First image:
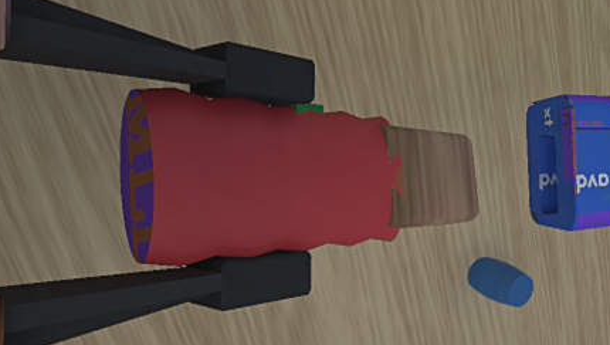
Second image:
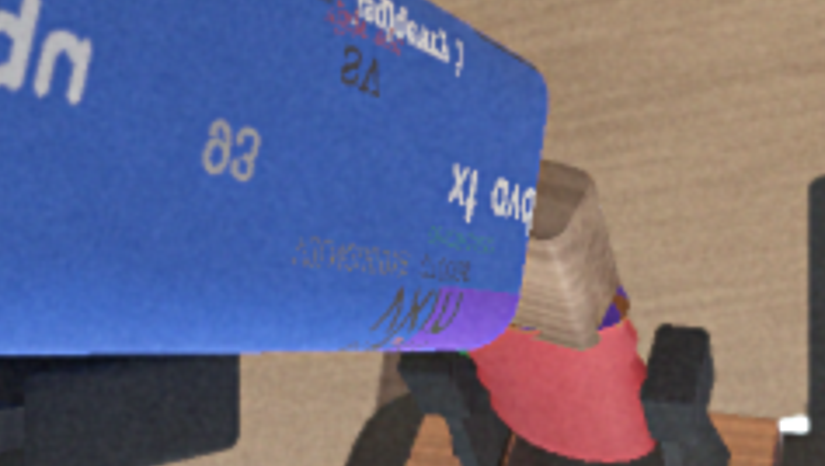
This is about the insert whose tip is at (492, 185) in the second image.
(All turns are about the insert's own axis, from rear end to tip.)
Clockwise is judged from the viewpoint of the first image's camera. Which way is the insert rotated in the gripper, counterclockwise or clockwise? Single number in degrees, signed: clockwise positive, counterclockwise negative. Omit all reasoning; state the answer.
-9
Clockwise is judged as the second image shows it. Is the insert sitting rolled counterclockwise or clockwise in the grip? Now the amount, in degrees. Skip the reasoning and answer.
Clockwise, 9 degrees
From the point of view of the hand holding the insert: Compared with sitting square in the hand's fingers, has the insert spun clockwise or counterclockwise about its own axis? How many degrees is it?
Counterclockwise, 9 degrees
